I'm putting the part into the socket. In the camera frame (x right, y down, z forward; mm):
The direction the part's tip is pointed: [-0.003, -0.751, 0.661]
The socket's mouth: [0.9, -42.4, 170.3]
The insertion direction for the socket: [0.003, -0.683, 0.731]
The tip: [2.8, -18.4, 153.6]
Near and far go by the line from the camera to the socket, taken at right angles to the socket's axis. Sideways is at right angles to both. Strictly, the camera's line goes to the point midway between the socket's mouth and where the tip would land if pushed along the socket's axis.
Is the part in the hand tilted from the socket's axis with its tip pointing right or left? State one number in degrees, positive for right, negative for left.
-0.3

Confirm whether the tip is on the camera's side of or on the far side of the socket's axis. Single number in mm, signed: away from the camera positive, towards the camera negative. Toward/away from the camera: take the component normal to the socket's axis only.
6.1

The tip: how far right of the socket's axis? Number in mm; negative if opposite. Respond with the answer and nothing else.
1.9

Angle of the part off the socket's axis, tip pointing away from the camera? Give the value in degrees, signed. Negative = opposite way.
-5.6
